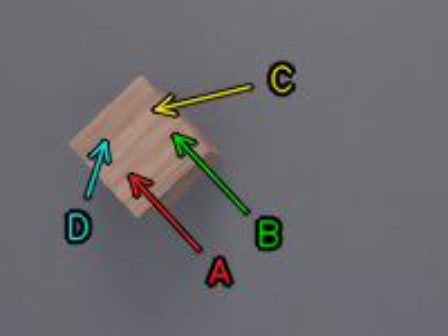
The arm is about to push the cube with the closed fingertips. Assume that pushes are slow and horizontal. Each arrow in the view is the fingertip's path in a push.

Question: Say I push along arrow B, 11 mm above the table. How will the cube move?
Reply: It slides, and turns counterclockwise by about 35° (seen from above).
